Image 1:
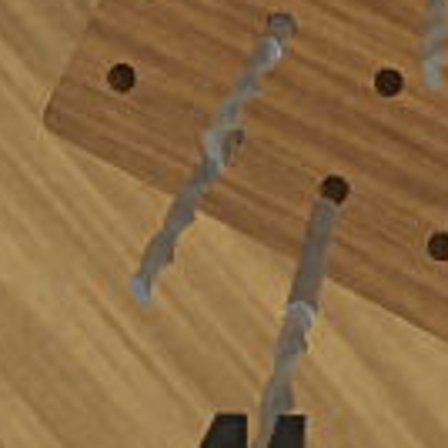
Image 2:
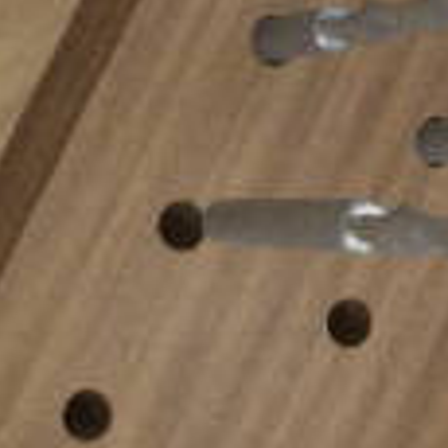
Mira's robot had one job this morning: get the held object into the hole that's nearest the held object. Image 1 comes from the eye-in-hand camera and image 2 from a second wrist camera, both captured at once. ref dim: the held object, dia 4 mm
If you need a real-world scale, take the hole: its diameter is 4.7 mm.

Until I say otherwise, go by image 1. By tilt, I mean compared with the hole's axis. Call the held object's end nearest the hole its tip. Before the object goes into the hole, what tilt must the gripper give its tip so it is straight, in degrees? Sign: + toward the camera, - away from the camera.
-2°
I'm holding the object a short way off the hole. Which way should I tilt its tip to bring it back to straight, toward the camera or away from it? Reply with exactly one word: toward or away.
away
